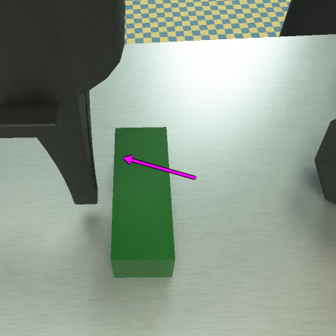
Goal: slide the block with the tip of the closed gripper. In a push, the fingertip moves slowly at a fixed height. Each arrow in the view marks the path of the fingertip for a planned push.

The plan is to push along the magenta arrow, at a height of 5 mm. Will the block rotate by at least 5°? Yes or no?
Yes

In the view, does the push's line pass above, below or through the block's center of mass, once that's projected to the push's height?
Above it

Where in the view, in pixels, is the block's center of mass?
(141, 197)

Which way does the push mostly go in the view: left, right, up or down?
left

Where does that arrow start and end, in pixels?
From (194, 177) to (125, 158)
